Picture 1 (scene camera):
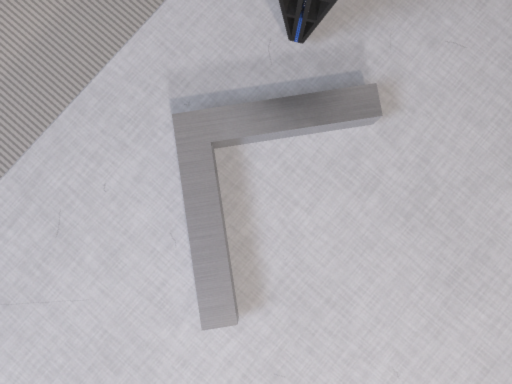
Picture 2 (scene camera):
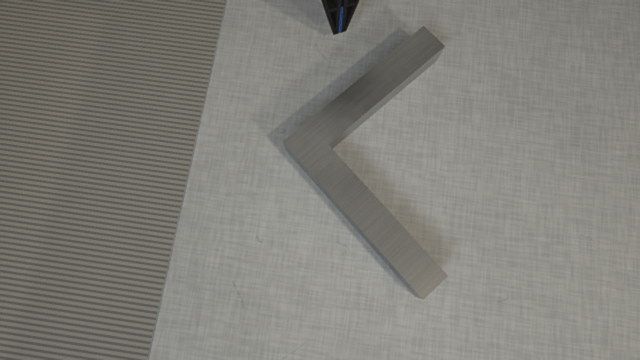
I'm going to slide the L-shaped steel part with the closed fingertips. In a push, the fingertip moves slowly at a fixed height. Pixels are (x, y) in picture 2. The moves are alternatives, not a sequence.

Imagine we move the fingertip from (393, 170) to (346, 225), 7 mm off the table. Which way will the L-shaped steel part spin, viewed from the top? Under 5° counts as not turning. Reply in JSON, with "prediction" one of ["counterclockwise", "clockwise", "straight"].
{"prediction": "clockwise"}

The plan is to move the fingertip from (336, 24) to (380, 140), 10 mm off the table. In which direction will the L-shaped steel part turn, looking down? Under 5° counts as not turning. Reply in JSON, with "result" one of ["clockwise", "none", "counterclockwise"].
{"result": "clockwise"}

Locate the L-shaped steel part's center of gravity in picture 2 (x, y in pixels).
(367, 153)

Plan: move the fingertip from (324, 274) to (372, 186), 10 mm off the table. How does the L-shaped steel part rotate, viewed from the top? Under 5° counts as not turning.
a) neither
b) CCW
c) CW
b

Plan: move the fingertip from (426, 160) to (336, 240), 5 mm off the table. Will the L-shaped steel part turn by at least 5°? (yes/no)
yes

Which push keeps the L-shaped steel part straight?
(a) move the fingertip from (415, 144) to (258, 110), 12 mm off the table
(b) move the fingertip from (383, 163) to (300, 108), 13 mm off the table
(b)

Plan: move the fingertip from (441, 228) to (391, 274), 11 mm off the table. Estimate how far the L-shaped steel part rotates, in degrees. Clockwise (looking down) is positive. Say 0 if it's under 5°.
17

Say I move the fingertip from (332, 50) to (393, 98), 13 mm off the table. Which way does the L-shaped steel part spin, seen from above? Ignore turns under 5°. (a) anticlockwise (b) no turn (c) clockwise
c

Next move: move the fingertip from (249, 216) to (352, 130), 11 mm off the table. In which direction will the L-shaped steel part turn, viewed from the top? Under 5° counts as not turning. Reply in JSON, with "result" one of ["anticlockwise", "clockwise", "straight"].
{"result": "clockwise"}
